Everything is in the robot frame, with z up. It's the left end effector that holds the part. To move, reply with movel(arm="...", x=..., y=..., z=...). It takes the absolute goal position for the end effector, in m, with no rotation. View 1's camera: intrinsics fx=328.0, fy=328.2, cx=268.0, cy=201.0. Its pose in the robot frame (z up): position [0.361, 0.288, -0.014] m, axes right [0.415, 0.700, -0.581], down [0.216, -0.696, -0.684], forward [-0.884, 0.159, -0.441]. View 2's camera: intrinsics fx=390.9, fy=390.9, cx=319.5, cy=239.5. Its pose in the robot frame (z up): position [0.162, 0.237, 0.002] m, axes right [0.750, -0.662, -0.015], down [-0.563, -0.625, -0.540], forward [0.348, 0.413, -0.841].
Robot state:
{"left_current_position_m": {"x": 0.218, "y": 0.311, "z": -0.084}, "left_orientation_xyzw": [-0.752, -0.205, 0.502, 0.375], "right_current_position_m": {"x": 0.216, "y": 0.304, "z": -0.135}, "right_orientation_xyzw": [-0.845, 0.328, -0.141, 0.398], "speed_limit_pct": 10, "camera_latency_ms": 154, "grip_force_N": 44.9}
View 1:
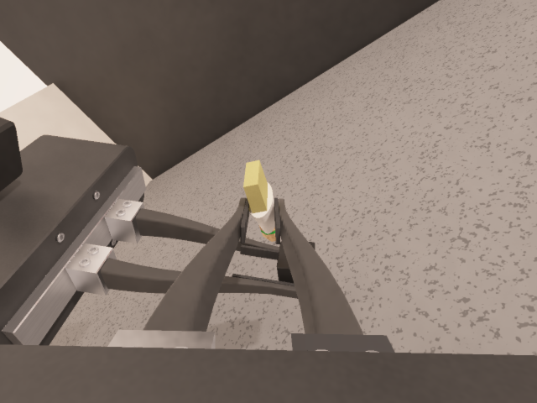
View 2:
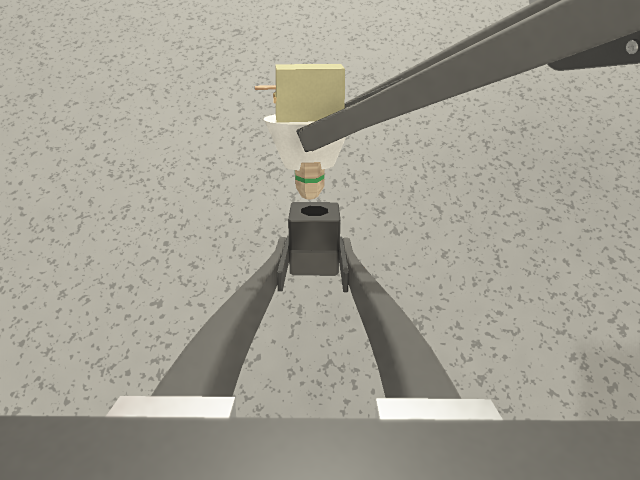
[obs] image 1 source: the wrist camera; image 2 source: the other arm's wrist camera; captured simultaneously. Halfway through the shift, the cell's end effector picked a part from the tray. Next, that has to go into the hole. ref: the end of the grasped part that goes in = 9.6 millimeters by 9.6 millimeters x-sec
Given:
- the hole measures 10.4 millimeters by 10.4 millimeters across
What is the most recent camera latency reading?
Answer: 154 ms

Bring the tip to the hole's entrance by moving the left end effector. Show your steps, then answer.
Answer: Now at {"x": 0.218, "y": 0.311, "z": -0.084}
Move by {"x": 0.004, "y": 0.002, "z": -0.015}
x: 0.218 + 0.004 = 0.222
y: 0.311 + 0.002 = 0.313
z: -0.084 - 0.015 = -0.099
Answer: movel(arm="left", x=0.222, y=0.313, z=-0.099)
